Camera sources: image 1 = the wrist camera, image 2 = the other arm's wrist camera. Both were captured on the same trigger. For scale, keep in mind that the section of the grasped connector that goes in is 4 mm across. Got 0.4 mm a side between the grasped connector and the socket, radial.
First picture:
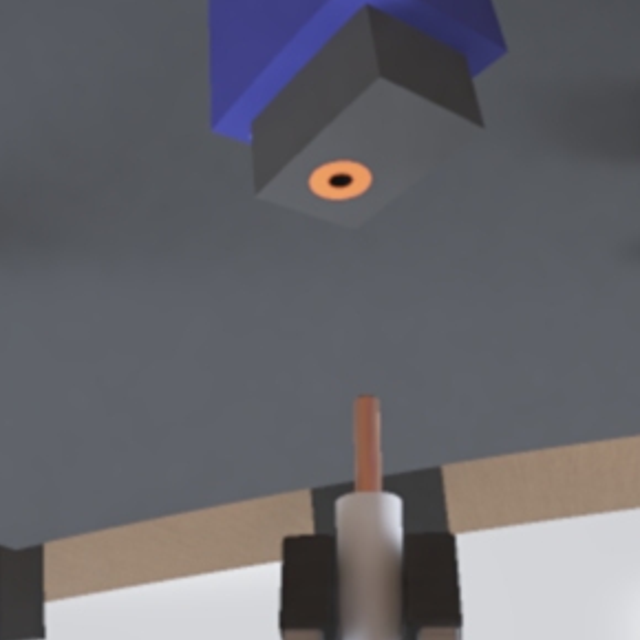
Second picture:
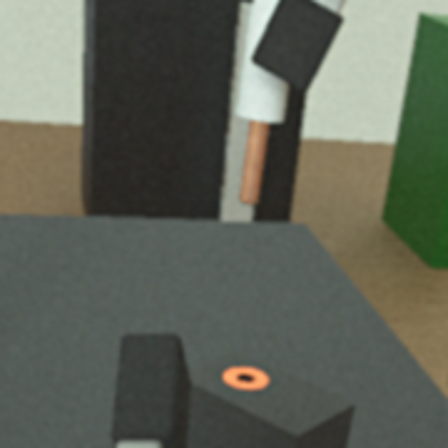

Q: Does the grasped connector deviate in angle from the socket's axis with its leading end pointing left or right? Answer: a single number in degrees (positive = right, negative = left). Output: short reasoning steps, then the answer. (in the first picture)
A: Leading end at x=366, y=398
30 mm back along its center line: x=369, y=576
If it were straight, that would be at x=385, y=577
The difference has a component of 15.5 px left
At about 6.54 px/mm, that's 15.5 / 6.54 = 2.4 mm
Its tail end leans asin(2.4 / 30) = 5° that way, so its leading end points right
Final answer: 5
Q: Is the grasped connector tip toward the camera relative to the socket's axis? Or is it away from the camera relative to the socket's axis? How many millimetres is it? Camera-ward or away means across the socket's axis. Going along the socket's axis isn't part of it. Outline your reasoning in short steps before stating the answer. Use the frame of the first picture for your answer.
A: The first picture: leading end at x=366, y=398, socket at x=340, y=180
The second picture: leading end at x=247, y=203, socket at x=246, y=378
Let g be the gap along the axis, d the offset away from the first picture's camera, and s the offset to the right in the first picture
s ≈ -0.1 mm
In the first picture it looks 35.7 mm out along the axis: 0.78 g + 0.62 d = 35.7
In the second picture it looks -4.1 mm across the axis (right is positive): -1.0 d + 0.06 s = -4.1
Solving: g = 42.5 mm, d = 4.1 mm
Final answer: away, 4.1 mm
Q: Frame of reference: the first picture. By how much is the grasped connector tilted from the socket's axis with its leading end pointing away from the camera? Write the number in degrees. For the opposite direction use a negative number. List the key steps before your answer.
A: If it were straight, the grasped connector would be seen about 66° from end-on
It's seen about 64° from end-on
Its tail end leans 66 - 64 = 2° toward the camera, so its leading end points away from the camera
Final answer: 2
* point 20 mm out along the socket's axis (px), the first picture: x=351, y=270
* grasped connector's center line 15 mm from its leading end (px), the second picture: x=257, y=132
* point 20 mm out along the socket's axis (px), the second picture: x=255, y=301
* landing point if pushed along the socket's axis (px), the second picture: x=229, y=376
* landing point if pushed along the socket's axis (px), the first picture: x=341, y=193
